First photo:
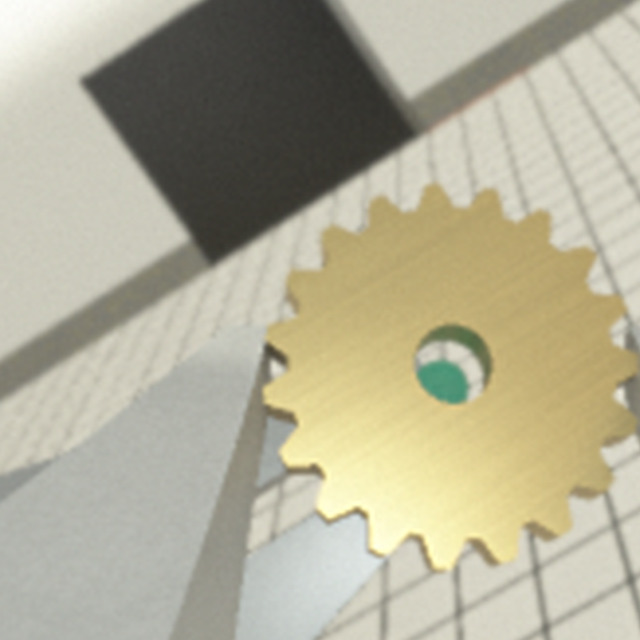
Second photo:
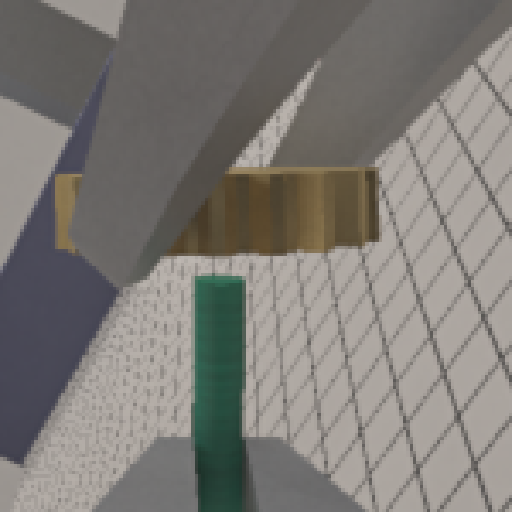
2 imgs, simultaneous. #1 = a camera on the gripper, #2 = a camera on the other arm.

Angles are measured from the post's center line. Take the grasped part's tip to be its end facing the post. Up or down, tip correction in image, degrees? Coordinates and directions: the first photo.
Up 3°

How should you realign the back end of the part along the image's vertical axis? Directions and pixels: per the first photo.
Tilt it down

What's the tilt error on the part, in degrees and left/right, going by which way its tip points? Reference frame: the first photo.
2° left

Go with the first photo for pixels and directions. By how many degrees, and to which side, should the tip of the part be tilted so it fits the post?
2° to the right

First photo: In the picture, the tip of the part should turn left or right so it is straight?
right
